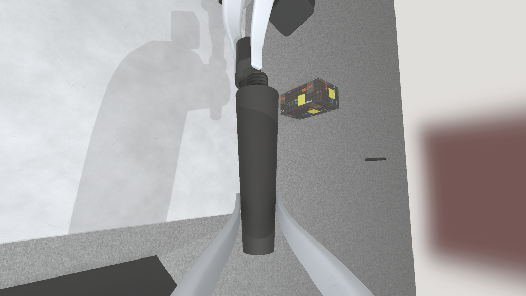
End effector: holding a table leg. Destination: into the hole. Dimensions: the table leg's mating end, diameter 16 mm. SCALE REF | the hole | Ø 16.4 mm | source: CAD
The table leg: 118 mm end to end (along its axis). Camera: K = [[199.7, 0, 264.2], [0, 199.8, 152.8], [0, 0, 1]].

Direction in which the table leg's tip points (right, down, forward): [-0.02, -0.98, 0.19]
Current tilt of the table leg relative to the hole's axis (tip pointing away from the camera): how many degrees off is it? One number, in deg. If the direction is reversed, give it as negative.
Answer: -4
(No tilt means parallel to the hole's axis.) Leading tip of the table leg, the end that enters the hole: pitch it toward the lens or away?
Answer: Away
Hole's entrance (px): [248, 84]
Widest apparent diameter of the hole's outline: 20 px
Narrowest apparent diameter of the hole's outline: 11 px
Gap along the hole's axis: 7.2 mm
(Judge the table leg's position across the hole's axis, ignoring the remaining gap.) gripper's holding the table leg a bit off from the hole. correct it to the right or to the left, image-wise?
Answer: to the left
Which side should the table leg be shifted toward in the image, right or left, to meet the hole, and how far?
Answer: Left, 6.8 mm
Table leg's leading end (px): [257, 77]
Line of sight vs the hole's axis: 56°
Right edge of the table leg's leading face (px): [267, 77]
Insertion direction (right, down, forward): [-0.02, -0.97, 0.25]
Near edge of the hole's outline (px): [248, 78]
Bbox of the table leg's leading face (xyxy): [247, 71, 267, 82]
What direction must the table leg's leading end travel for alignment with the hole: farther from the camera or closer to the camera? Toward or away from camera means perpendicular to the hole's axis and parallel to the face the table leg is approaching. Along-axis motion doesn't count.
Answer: Farther
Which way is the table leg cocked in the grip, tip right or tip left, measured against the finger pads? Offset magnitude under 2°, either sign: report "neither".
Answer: neither
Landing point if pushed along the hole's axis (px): [257, 68]
